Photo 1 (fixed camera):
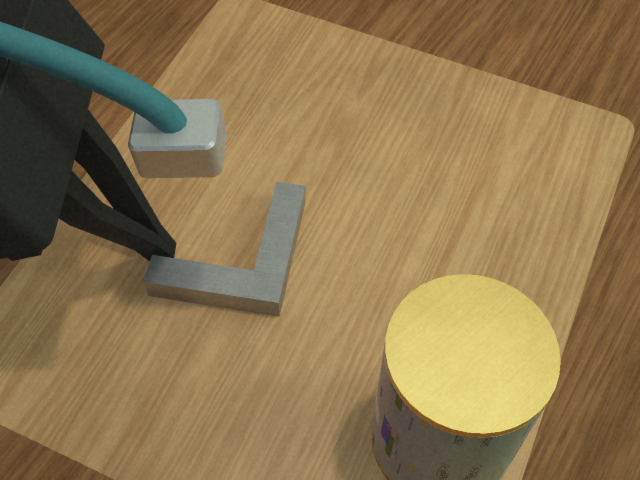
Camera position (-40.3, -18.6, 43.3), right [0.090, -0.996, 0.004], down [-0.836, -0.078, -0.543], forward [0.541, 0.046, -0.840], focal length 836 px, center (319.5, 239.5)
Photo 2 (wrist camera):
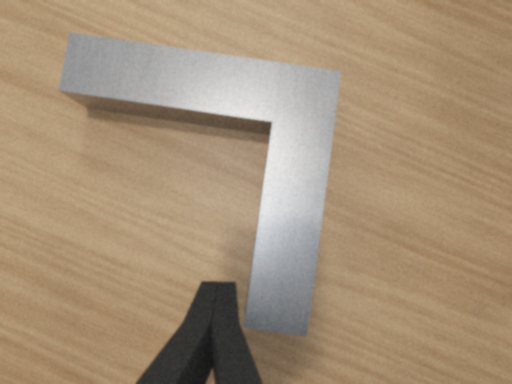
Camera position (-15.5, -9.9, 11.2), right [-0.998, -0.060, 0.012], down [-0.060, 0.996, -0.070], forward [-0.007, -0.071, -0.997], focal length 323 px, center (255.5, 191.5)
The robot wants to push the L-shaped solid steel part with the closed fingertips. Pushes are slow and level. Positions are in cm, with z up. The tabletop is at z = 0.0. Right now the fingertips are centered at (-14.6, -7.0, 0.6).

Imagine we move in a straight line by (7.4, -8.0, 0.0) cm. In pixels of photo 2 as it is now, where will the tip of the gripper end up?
(13, 47)

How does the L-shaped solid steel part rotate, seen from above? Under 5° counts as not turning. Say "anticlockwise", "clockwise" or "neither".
neither

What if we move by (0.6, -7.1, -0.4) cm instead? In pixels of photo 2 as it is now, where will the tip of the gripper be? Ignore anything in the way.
(215, 89)

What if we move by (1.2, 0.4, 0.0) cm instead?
(179, 312)

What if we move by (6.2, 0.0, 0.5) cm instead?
(13, 295)
